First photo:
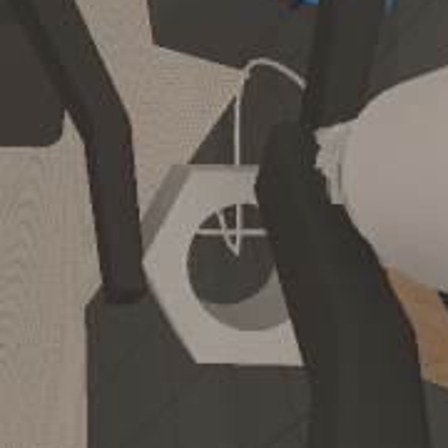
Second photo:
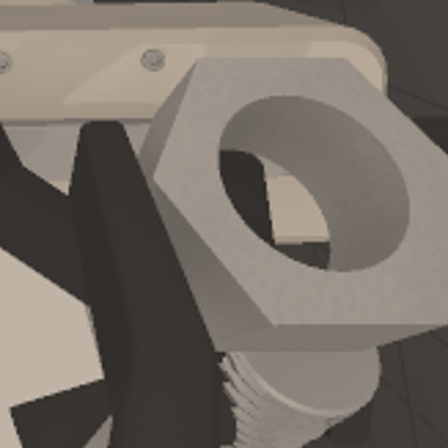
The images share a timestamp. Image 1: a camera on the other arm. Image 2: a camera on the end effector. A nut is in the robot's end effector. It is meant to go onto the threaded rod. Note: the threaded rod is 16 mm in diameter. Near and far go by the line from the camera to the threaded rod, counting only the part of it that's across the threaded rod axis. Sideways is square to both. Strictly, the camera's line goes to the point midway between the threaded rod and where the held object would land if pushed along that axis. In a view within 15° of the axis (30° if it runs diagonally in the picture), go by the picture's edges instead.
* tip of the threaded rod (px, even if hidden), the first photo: (316, 197)
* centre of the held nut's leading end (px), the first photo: (249, 266)
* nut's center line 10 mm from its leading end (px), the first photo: (228, 252)
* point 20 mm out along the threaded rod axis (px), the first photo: (260, 203)
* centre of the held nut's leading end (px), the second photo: (247, 223)
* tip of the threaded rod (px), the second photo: (303, 337)
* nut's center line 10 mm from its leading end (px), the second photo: (293, 191)
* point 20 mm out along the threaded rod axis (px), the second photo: (396, 258)
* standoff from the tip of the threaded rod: 9.0 mm
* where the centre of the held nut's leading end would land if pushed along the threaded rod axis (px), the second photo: (219, 259)
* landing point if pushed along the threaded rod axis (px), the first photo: (274, 270)
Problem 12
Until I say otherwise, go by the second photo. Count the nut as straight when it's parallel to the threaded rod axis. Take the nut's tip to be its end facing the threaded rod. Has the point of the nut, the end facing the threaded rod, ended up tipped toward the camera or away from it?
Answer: Away from it
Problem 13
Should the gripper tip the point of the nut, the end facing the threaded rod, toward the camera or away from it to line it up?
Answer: Toward the camera
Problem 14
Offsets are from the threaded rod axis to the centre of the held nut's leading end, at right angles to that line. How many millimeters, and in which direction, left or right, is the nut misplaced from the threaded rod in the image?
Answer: 10.9 mm, left
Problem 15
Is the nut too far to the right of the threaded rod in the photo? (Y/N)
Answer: N
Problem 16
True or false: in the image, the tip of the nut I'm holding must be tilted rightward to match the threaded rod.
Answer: True
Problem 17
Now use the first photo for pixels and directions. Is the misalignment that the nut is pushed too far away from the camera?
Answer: No
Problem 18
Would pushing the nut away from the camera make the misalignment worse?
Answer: No
